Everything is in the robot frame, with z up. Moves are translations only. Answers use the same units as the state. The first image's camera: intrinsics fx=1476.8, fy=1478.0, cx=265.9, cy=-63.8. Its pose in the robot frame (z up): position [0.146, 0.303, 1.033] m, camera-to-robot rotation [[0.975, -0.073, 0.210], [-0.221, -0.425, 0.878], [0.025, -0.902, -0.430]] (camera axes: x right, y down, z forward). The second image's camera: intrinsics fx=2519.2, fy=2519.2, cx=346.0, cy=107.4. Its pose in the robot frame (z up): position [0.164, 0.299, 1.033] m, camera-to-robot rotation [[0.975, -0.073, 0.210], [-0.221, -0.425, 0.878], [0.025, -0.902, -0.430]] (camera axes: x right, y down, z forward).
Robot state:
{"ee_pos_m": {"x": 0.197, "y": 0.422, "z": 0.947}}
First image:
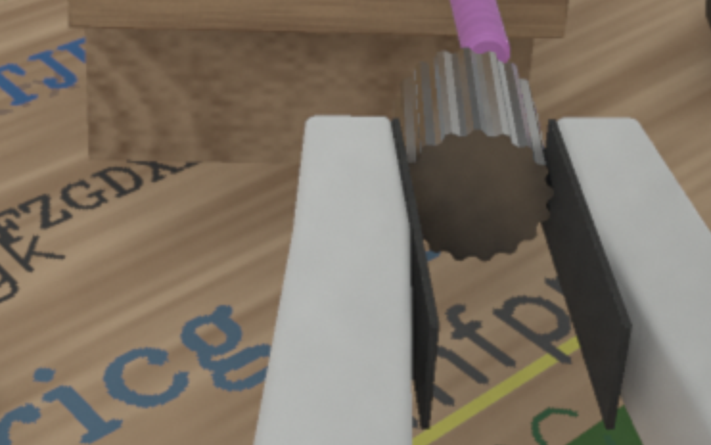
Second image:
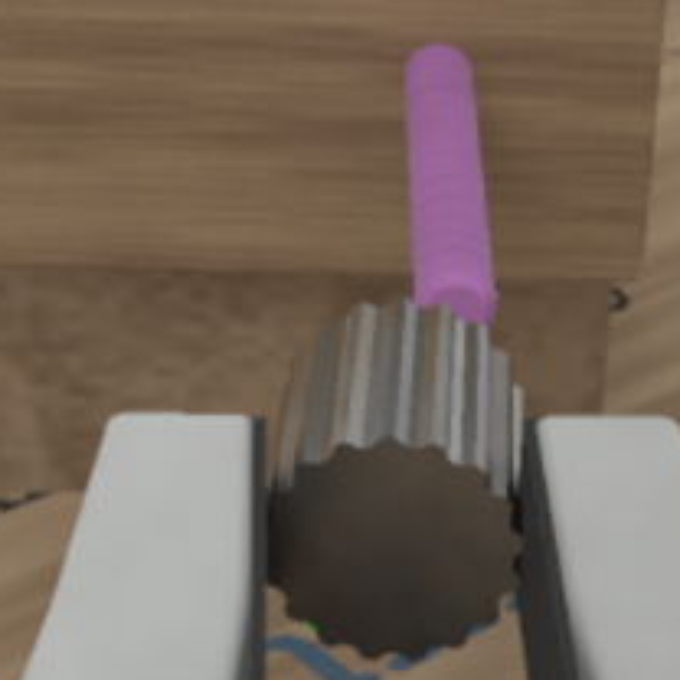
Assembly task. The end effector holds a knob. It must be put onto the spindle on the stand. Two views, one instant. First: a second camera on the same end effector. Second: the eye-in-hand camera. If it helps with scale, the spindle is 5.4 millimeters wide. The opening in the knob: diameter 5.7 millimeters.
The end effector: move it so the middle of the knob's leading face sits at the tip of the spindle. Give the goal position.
{"x": 0.203, "y": 0.431, "z": 0.948}
